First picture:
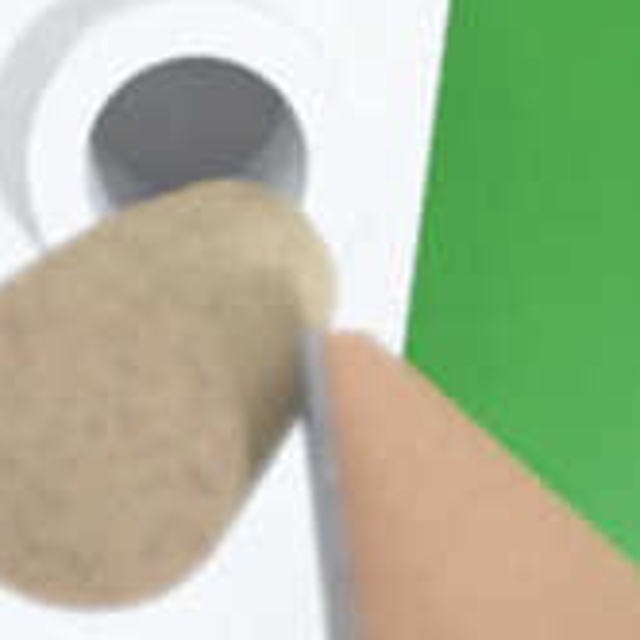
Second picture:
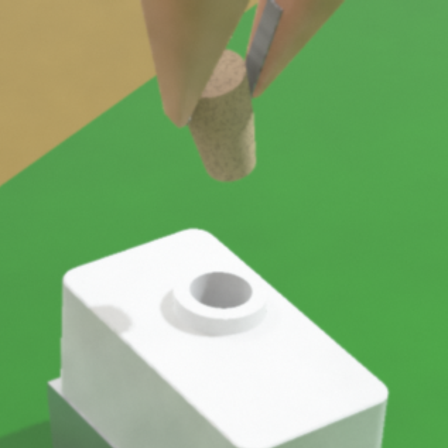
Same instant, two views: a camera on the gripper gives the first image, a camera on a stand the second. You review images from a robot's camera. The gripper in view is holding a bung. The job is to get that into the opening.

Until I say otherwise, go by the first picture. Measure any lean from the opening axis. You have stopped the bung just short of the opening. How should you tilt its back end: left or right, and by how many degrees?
Right, 17°

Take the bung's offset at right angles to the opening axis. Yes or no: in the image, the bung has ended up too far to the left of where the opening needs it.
No

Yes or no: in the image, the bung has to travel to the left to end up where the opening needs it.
Yes

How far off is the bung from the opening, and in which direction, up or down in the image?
0.9 mm up

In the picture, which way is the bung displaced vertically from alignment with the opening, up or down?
Up
